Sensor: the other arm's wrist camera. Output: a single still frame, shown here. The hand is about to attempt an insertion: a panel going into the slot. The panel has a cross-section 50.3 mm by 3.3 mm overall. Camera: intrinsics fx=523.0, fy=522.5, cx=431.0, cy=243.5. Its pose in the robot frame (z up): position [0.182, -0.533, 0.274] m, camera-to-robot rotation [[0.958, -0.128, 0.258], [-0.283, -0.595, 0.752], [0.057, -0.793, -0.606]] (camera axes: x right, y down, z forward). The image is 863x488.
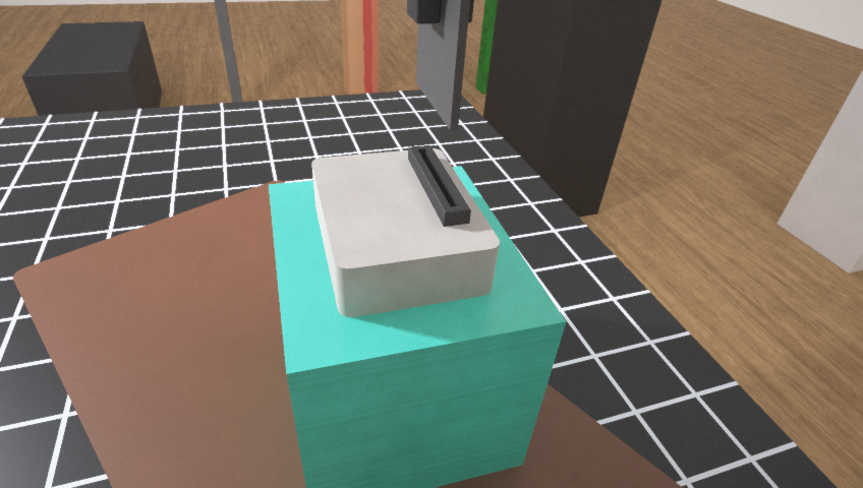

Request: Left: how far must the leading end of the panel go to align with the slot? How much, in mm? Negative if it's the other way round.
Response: -2.9
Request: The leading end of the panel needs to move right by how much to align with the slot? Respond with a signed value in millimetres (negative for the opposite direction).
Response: 2.9
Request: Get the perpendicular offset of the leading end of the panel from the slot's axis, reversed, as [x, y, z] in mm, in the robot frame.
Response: [0.2, -8.5, 0.0]
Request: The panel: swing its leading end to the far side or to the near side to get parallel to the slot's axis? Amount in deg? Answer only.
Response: 0°
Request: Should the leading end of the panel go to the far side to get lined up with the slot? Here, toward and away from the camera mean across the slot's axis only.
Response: no
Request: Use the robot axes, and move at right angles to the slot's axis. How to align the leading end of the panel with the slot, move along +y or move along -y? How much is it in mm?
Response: 8.5 mm -y
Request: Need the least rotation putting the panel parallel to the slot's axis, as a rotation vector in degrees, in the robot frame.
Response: [0, 0, 0]
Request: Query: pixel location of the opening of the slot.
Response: [437, 175]
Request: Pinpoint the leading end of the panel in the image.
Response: [435, 104]
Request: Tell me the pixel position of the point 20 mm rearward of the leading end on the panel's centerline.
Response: [438, 56]
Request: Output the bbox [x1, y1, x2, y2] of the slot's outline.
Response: [417, 148, 459, 206]
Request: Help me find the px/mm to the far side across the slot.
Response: 1.1
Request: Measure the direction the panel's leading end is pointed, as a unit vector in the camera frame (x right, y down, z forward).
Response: [-0.06, 0.79, 0.61]
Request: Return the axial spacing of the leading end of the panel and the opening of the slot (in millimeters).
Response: 29.3
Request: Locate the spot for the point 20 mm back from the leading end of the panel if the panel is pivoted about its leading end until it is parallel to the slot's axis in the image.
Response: [438, 56]
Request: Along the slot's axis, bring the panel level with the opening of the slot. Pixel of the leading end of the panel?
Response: [431, 166]
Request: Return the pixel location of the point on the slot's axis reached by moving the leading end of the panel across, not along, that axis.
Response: [441, 112]
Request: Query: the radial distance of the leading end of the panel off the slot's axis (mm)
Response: 8.5
